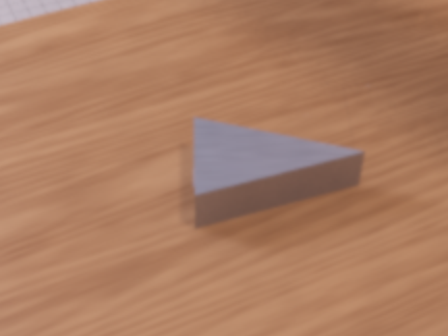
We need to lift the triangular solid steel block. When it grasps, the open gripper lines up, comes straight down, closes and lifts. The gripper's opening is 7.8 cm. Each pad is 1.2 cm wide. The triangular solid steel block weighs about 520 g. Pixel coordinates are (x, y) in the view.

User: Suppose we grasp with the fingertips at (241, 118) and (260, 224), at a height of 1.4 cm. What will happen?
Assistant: It's held firmly, and lifts cleanly.
